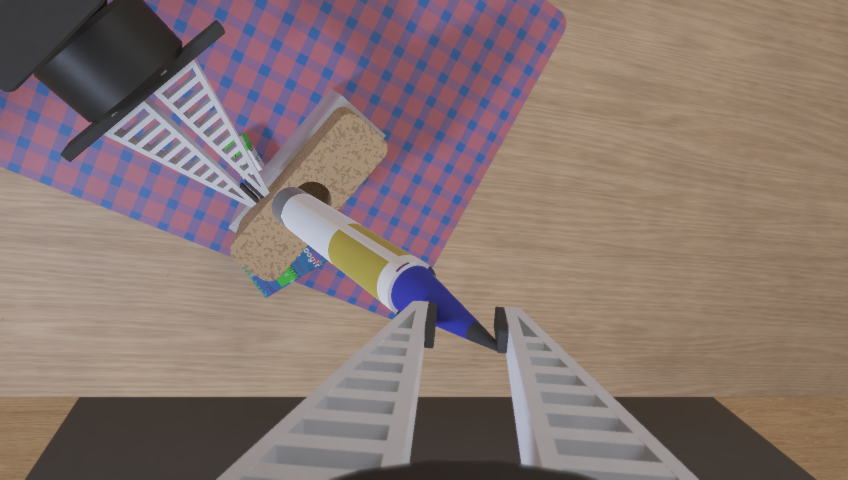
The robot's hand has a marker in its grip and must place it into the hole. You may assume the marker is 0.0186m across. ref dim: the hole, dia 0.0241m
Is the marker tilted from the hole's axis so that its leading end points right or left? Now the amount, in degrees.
left, 21 degrees
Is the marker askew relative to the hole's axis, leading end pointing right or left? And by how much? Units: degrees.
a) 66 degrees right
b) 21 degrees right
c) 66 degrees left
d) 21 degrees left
d
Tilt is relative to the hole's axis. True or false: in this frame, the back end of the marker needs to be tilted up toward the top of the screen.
True
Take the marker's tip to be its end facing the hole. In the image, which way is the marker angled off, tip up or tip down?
Tip up
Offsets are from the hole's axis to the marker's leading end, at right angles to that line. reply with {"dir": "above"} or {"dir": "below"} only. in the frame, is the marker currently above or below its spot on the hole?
{"dir": "above"}
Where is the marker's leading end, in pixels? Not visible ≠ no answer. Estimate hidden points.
[290, 205]
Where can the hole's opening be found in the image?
[312, 200]
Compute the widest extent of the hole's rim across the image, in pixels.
39 px
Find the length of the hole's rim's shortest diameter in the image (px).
37 px
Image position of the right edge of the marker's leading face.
[306, 202]
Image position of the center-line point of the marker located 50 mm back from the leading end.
[335, 236]
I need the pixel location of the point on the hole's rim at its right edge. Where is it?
[331, 199]
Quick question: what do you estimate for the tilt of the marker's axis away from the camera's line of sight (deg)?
25 degrees
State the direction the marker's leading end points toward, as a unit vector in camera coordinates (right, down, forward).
[-0.57, -0.30, 0.77]
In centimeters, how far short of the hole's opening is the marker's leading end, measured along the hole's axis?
Hard to tell from nearly end-on: roughly 6.20 to 9.60 cm. A look from the side would help.
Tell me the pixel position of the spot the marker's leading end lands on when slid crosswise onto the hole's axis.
[316, 239]
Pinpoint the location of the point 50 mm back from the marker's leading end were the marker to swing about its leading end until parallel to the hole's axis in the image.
[288, 238]
